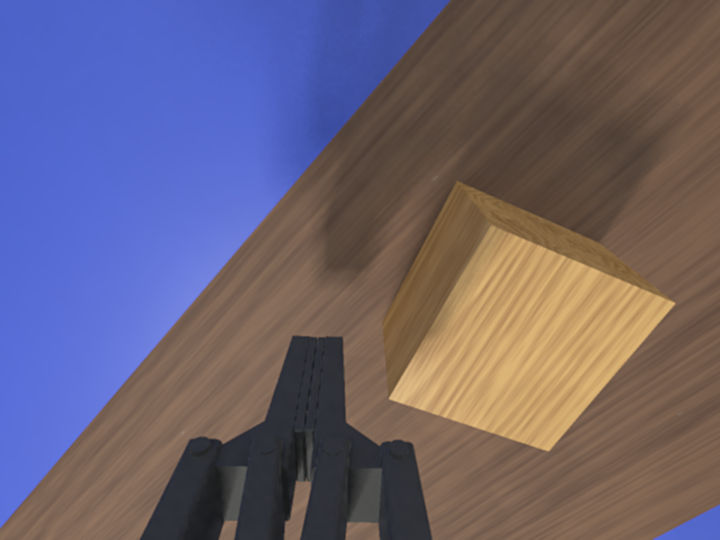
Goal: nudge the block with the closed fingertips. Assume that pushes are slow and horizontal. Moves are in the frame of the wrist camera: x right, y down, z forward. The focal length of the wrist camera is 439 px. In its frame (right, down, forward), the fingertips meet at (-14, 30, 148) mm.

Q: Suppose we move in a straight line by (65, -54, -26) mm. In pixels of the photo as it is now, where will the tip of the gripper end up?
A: (541, 183)

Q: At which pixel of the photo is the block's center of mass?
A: (502, 314)

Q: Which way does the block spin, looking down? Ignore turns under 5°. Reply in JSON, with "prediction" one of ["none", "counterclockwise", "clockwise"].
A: {"prediction": "clockwise"}

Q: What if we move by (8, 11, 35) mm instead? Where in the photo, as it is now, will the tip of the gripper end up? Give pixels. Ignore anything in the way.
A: (344, 368)

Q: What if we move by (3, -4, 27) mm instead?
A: (333, 334)

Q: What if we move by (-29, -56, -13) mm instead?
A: (220, 184)
